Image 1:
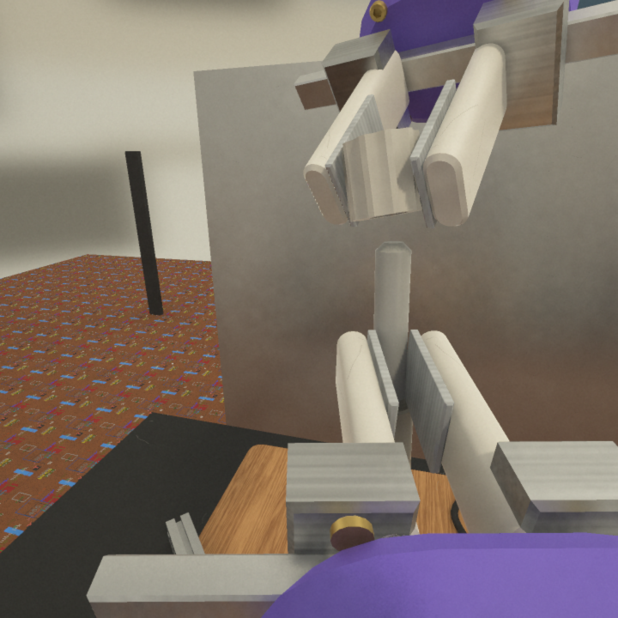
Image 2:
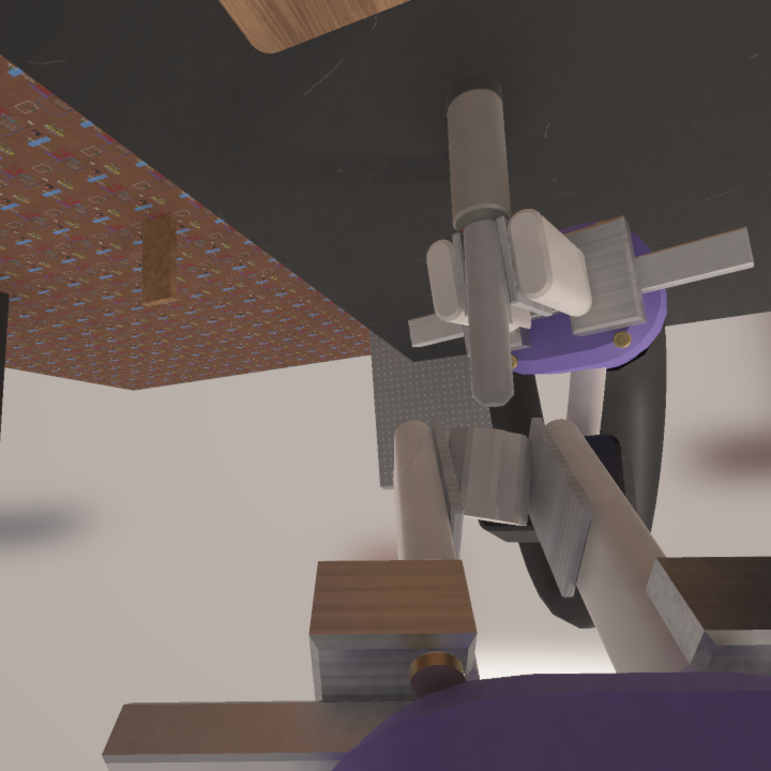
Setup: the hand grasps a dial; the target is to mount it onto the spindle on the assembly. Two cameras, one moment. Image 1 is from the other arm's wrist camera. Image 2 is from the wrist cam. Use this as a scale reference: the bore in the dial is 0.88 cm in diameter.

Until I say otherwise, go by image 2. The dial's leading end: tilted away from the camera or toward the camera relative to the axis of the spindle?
Away
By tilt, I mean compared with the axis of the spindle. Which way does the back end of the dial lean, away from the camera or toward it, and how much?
Toward the camera, 3.0 degrees.
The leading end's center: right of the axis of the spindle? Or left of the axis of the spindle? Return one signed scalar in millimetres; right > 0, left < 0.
-1.2
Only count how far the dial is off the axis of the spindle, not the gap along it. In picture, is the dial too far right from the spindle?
No
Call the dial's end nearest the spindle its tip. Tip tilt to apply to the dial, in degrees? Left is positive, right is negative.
+9.1°
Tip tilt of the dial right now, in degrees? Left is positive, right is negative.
-9.1°
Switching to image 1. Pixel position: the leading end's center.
(387,215)
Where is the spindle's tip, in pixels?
(393,242)
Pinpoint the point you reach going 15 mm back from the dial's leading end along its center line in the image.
(379,148)
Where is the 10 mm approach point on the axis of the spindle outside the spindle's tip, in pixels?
(394,198)
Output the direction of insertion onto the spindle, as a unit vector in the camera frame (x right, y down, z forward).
[0.03, 0.96, 0.27]
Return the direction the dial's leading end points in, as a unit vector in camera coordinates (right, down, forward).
[0.16, 0.97, 0.16]
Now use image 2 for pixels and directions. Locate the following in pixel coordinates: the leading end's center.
(489,436)
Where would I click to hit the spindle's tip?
(493,404)
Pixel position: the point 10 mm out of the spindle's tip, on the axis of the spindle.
(496,453)
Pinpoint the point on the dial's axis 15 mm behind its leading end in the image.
(482,510)
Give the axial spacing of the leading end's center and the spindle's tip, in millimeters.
6.3 mm
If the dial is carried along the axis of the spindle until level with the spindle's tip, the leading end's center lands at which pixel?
(487,406)
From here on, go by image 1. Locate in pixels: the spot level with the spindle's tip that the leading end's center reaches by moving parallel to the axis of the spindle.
(387,242)
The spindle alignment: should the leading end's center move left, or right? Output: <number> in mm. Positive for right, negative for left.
1.4
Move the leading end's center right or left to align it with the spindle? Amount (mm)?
Right, 1.4 mm
